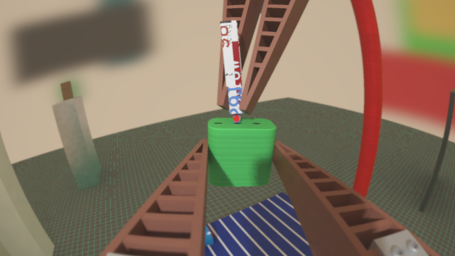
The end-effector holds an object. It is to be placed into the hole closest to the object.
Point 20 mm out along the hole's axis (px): [238, 92]
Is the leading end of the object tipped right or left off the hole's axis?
Right
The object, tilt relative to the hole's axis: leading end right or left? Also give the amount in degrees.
Right, 5.8 degrees
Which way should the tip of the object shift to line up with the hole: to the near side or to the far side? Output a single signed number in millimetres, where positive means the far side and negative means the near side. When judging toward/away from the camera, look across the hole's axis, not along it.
-1.3
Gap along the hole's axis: 0.4 mm
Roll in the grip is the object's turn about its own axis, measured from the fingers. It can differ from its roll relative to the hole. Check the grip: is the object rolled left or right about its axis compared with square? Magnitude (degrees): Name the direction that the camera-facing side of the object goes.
Can't tell exactly from this view: probably between 16.0 degrees left and 49.0 degrees right. I'd look again from closer, or from another side.
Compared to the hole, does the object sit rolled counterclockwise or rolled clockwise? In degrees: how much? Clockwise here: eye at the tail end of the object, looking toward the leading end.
Can't tell exactly from this view: probably between 34.0 degrees clockwise and 31.0 degrees counterclockwise. A closer look or another angle would help.
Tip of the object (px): [237, 122]
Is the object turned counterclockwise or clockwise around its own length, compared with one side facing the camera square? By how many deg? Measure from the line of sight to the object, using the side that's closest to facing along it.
Can't tell exactly from this view: probably between 16.0 degrees clockwise and 49.0 degrees counterclockwise. A closer look or another angle would help.
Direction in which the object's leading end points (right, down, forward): [0.10, 0.91, 0.41]
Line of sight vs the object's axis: 72.7 degrees
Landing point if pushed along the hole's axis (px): [236, 122]
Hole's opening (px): [237, 123]
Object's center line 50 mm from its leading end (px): [230, 43]
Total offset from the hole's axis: 1.3 mm
